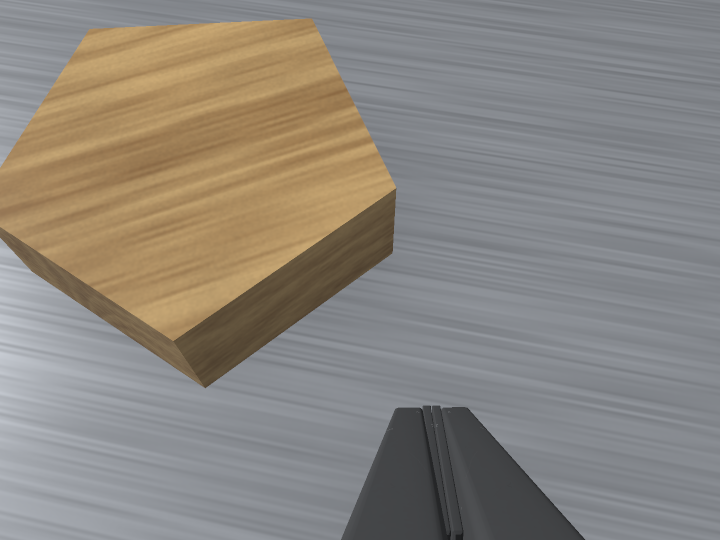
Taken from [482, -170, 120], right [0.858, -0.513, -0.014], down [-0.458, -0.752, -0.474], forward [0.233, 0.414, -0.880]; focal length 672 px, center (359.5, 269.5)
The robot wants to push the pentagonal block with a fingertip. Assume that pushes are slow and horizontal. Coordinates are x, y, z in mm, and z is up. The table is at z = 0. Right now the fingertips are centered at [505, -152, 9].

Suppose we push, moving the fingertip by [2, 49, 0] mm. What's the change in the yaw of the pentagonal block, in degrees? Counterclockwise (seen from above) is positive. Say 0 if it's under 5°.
11

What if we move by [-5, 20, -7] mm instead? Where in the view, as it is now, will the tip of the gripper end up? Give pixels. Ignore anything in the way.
[344, 375]

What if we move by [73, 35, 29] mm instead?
[684, 11]
